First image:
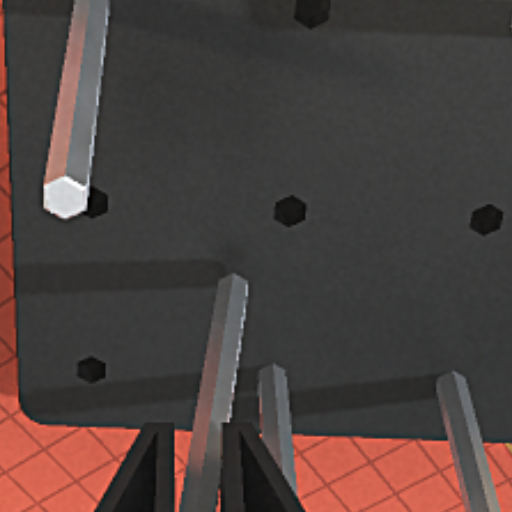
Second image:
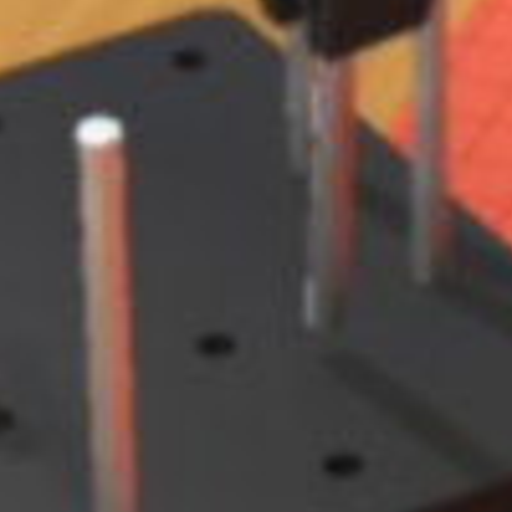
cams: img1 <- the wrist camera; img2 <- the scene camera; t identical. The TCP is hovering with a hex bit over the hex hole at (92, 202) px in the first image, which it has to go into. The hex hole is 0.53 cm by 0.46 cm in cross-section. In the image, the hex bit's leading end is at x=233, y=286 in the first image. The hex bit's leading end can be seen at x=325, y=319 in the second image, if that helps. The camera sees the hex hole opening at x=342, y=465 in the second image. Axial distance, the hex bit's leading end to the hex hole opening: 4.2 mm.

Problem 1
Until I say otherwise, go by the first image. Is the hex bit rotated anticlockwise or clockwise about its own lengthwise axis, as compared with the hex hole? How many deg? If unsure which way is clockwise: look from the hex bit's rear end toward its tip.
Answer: anticlockwise, 3°
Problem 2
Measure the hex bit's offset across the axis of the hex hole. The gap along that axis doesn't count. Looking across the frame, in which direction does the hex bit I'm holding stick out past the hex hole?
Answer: To the right.
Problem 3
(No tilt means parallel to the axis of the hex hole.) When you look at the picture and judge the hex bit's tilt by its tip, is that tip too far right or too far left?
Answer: The tip is too far right.
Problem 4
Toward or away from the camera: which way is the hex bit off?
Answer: Away from the camera
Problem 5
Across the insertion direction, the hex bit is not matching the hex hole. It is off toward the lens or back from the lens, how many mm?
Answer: Back from the lens, 10.9 mm.
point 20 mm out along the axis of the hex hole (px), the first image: x=84, y=274
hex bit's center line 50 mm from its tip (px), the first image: x=199, y=498
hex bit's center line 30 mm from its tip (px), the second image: x=334, y=115
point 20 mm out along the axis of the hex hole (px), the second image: x=341, y=319
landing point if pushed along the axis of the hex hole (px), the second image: x=326, y=349
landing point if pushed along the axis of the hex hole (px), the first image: x=232, y=272
